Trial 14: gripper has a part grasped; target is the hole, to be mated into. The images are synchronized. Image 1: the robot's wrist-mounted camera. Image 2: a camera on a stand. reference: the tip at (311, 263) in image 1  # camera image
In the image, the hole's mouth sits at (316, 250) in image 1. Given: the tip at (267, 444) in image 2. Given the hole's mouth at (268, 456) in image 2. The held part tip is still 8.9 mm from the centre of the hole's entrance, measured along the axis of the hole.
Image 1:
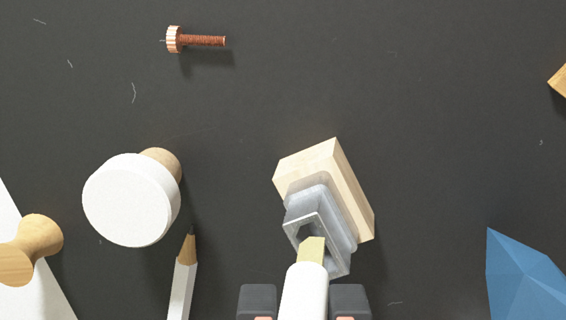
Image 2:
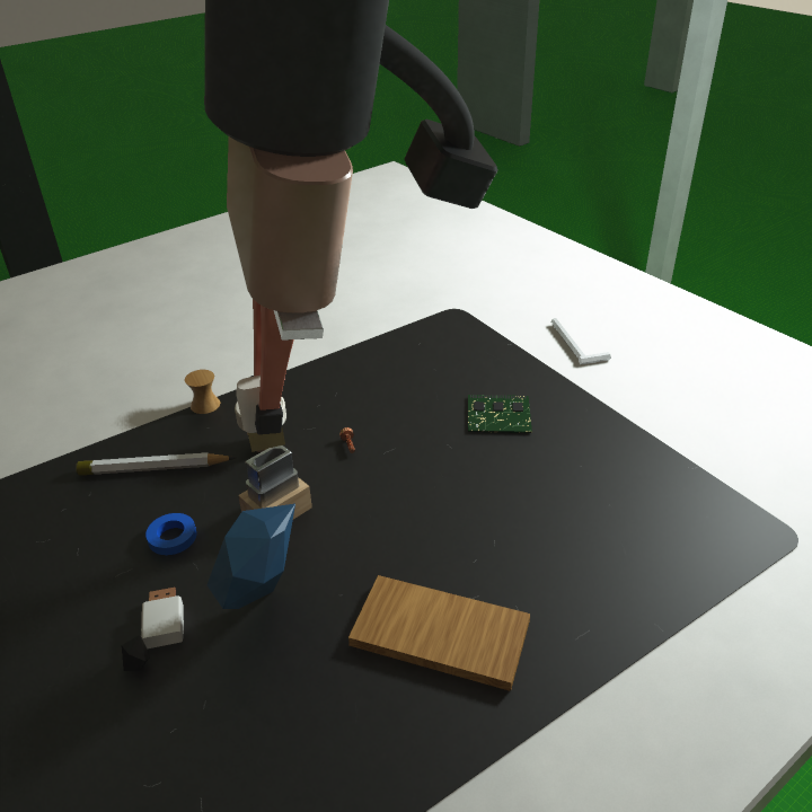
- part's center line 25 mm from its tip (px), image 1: (304, 317)
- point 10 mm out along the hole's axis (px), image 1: (312, 267)
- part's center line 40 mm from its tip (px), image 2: (257, 391)
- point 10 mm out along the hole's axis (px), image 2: (266, 443)
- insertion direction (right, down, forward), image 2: [0.02, 0.79, 0.61]
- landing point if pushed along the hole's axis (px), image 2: (269, 455)
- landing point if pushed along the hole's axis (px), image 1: (314, 247)

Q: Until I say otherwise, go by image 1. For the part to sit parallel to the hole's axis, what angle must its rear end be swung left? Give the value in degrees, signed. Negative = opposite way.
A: 1.7

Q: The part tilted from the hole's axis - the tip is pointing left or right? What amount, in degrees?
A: left, 1.7 degrees

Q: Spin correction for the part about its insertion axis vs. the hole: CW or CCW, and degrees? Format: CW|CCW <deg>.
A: CCW 26.4

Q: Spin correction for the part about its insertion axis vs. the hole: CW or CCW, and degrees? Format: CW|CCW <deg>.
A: CCW 26.4
